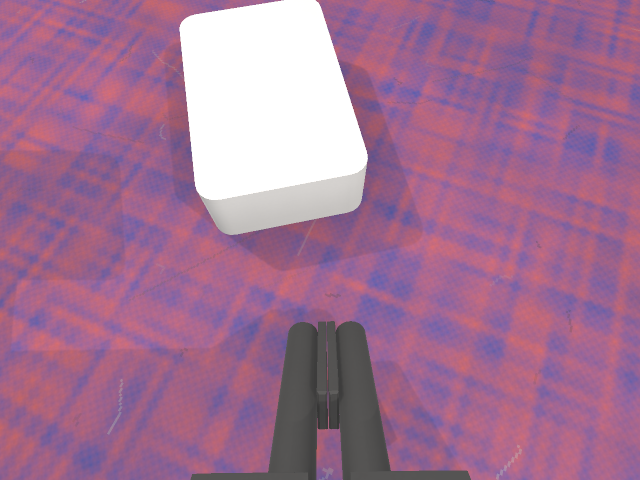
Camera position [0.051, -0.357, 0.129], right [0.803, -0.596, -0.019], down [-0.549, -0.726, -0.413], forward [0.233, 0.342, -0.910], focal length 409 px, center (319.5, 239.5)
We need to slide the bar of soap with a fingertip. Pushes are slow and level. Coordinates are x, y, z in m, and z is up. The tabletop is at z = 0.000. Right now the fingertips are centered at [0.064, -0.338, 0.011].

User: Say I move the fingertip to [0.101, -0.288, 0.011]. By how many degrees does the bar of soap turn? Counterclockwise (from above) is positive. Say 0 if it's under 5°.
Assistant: 8

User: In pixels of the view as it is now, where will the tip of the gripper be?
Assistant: [325, 159]

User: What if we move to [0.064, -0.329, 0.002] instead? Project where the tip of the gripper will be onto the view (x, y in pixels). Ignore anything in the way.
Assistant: [310, 319]

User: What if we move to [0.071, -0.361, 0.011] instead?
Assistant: [399, 392]

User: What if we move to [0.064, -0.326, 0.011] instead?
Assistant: [303, 305]
